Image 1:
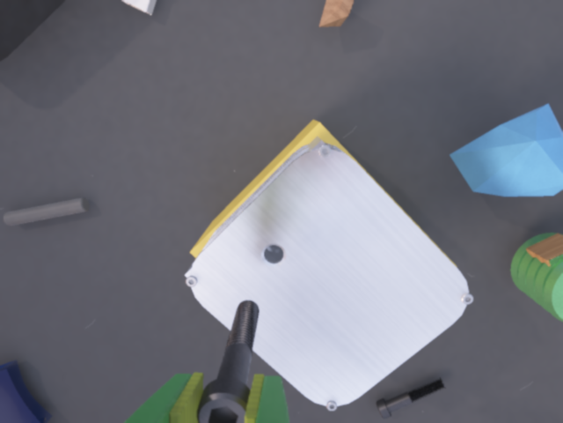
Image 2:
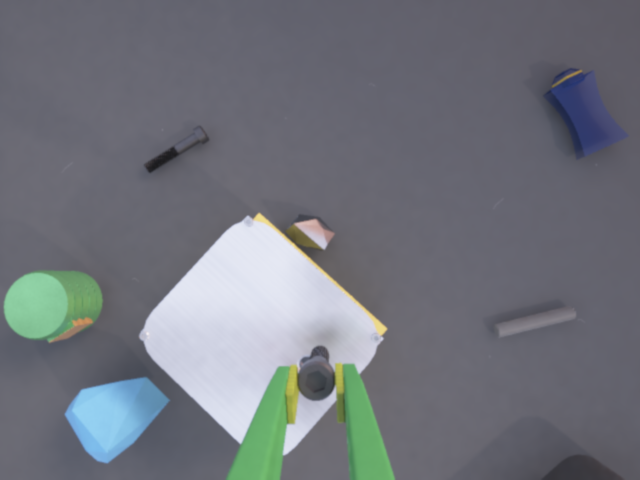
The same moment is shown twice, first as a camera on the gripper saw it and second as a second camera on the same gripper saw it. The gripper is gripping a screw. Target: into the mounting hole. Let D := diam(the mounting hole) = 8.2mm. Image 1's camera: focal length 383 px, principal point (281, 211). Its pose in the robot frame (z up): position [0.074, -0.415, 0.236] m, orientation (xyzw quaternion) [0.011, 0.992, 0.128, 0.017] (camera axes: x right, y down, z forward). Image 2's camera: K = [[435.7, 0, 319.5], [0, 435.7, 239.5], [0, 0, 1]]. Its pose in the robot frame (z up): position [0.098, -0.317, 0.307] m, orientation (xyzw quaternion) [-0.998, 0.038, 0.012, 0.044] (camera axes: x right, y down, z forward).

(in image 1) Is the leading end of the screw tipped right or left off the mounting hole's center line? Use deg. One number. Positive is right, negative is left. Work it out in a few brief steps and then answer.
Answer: Leading end at (248, 309)
30 mm back along its center line: (235, 365)
If it were straight, that would be at (235, 365)
The difference has a component of 0.0 px right
At about 3.72 px/mm, that's 0.0 / 3.72 = 0.0 mm
Its back end leans asin(0.0 / 30) = 0° that way
So: 0
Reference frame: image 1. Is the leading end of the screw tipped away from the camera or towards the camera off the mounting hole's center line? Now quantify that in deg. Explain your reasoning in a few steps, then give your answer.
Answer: If it were straight, the screw would be seen about 30° from end-on
It's seen about 30° from end-on
Its back end leans 30 - 30 = 0°
So: 0°
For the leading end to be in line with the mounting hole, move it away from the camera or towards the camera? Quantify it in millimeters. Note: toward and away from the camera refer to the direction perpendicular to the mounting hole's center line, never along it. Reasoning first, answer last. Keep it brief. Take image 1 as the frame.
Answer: Leading end at (248, 309), mounting hole at (273, 255)
Gap along the axis ≈ 27.2 mm
Pushed straight in, it lands at (255, 276)
Its miss has a component of 24.2 px away from the camera
Scale that way ≈ 2.27 px/mm
Offset = 24.2 / 2.27 = 10.7 mm
So: 10.7 mm towards
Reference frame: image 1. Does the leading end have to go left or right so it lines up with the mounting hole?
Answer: Right
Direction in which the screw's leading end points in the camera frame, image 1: [0.03, -0.25, 0.97]
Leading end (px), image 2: (320, 354)
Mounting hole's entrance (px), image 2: (307, 365)
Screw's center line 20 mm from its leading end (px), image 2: (318, 363)
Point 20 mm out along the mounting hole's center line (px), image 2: (304, 374)
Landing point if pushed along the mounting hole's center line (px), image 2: (321, 344)
